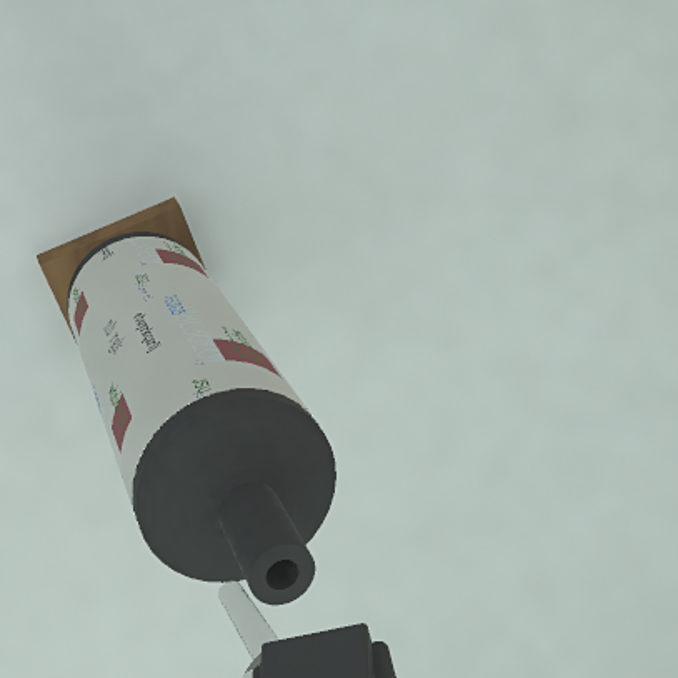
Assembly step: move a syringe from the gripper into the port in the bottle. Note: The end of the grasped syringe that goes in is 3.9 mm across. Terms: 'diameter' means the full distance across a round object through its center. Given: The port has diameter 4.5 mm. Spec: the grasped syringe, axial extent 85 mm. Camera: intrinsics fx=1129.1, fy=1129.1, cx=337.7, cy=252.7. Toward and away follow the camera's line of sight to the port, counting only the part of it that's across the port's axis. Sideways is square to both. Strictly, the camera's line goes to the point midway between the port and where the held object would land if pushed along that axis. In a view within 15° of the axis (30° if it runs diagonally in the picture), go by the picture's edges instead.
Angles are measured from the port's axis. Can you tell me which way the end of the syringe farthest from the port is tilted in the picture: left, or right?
Right
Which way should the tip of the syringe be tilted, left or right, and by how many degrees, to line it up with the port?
Right, 5 degrees
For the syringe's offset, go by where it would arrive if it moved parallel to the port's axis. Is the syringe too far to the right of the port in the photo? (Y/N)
N
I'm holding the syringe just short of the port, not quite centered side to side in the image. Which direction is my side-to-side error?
Leftward.
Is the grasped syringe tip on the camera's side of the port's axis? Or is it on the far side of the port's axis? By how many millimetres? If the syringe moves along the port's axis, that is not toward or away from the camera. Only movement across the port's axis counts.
Camera's side, 5.1 mm
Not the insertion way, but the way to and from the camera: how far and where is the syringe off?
5.1 mm too close to the camera
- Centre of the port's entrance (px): (282, 574)
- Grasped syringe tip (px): (230, 591)
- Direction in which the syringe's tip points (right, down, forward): [-0.41, -0.27, 0.87]
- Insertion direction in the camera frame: [-0.33, -0.29, 0.90]
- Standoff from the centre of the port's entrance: 4.8 mm
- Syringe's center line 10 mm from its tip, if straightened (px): (251, 640)
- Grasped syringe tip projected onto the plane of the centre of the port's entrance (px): (220, 570)
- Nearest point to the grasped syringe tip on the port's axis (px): (293, 595)
